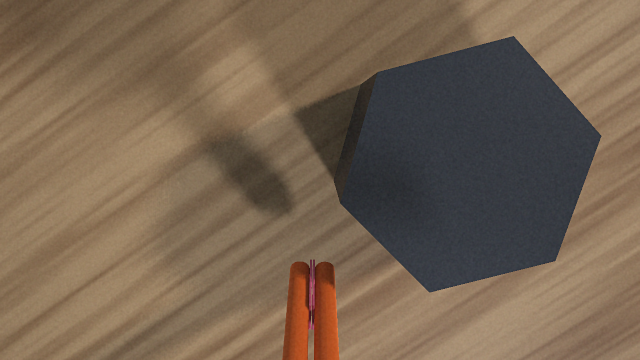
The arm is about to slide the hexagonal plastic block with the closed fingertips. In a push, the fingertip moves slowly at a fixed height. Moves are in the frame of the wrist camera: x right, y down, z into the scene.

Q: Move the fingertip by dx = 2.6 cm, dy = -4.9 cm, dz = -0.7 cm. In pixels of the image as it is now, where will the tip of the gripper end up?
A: (393, 123)

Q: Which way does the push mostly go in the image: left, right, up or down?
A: up

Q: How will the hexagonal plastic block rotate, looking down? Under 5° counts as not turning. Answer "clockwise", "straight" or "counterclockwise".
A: clockwise
